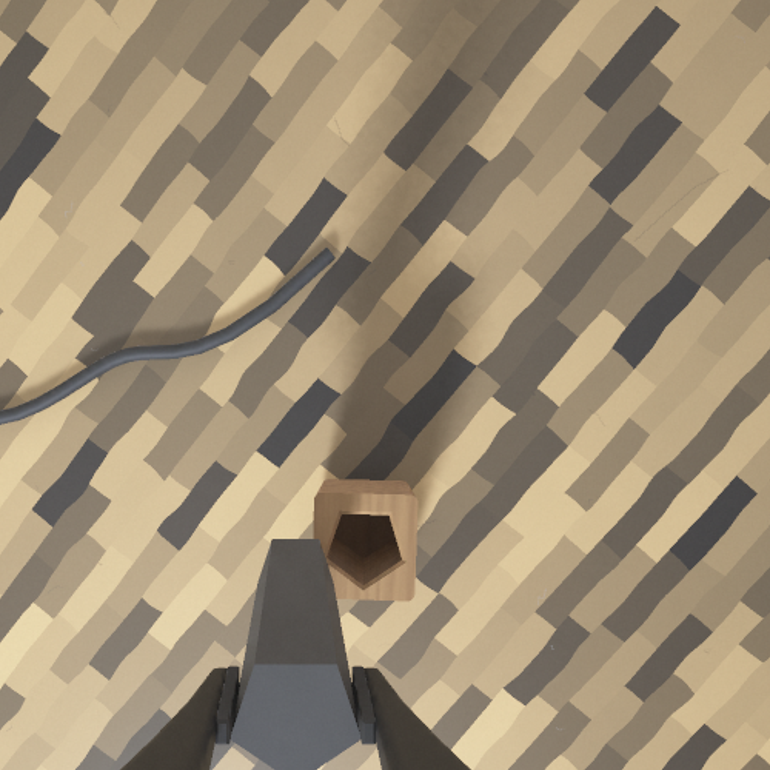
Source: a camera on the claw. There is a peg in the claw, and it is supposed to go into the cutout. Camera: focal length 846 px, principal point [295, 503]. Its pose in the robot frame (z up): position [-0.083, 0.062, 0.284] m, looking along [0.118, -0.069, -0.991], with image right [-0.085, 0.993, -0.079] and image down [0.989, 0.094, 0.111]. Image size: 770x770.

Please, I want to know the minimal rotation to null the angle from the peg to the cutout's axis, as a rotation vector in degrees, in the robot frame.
[5, -2, 0]
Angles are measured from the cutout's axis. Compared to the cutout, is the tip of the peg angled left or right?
Left.
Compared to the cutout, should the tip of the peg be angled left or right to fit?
Right.
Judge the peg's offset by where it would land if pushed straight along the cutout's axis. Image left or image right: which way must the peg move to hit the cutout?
Image right
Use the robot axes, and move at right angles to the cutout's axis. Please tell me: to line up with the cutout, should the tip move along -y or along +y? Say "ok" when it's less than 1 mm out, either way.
+y
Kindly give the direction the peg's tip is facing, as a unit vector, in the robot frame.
[-0.04, -0.08, -1.00]
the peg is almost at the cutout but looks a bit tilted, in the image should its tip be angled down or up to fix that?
its tip should be angled down.
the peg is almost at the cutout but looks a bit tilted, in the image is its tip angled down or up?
its tip is angled up.
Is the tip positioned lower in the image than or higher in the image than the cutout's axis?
Lower
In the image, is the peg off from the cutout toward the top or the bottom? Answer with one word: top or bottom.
bottom
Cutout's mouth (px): [364, 547]
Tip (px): [295, 570]
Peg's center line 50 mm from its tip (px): [295, 623]
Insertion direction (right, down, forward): [0.08, -0.11, 0.99]
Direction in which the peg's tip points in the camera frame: [0.00, -0.15, 0.99]
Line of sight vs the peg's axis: 13.4°
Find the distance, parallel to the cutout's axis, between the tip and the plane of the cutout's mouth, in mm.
Hard to tell when looking along the axis: probably 0 to 24 mm. A look from the side would settle it.
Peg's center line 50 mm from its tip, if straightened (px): [277, 613]
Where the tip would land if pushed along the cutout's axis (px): [297, 567]
